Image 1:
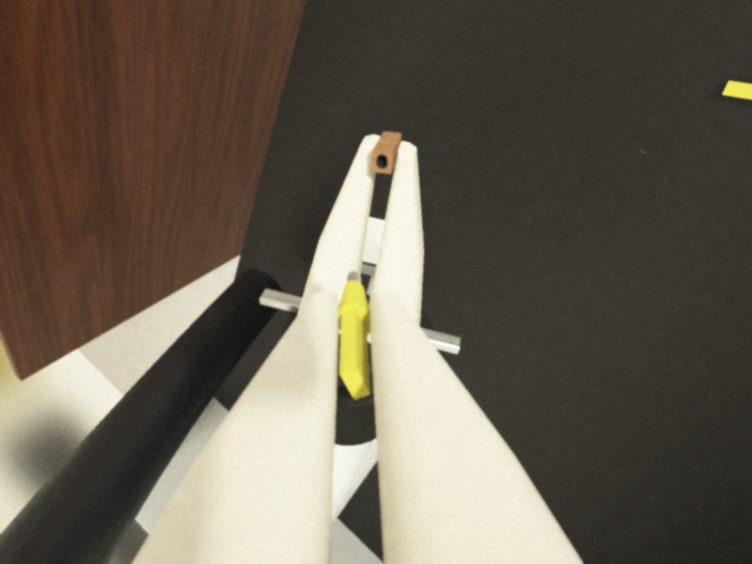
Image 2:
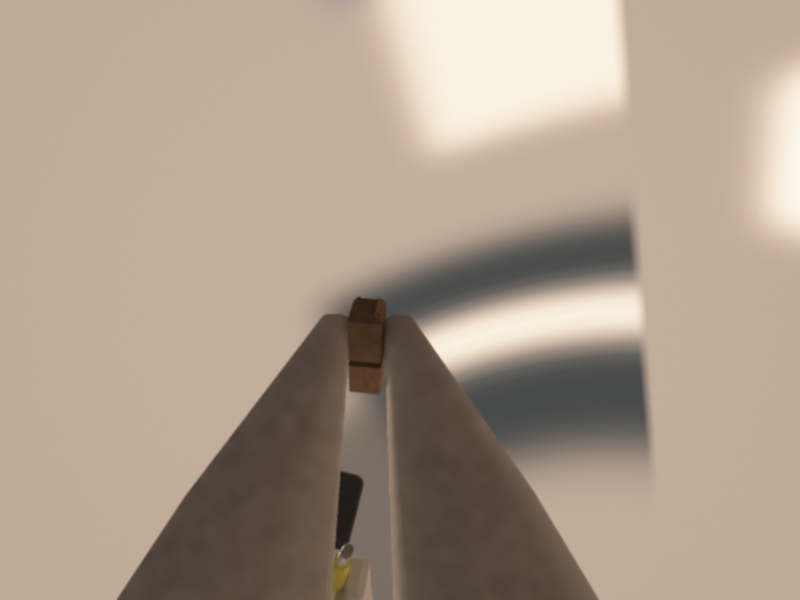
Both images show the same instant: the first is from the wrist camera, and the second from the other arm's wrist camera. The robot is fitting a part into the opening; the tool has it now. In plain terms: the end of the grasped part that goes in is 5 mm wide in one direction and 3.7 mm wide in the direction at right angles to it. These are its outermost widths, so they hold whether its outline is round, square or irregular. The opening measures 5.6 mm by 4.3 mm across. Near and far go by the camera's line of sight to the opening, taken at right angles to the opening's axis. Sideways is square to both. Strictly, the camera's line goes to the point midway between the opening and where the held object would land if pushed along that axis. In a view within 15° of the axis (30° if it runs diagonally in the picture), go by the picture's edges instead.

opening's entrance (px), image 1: [382, 161]
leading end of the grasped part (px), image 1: [354, 277]
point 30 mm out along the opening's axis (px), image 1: [365, 193]
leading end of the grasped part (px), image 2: [347, 551]
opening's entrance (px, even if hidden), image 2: [367, 380]
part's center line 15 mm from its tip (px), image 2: [338, 567]
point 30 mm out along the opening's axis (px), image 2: [366, 454]
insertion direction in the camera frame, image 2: [0.04, -0.83, -0.56]
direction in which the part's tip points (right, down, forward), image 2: [0.28, -0.71, -0.65]
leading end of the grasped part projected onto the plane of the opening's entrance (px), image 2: [342, 408]
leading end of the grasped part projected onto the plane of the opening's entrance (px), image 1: [392, 187]
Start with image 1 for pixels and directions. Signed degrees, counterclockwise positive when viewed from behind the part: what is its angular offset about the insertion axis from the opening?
+23
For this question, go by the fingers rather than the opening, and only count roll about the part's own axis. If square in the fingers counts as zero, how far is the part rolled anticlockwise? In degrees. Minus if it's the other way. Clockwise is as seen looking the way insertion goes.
22
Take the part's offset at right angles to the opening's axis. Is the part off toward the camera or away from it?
away
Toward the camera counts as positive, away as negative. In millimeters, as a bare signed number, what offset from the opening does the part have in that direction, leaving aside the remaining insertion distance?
-8.3
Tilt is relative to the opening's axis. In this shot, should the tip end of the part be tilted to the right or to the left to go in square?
It should be tilted to the right.
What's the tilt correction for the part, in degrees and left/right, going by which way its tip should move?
11° right
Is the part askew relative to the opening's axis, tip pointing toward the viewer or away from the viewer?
away
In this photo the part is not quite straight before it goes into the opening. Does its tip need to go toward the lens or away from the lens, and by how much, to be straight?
Toward the lens, 12°
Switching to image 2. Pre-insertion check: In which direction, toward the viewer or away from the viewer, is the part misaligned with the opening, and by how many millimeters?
Toward the viewer, 9.7 mm
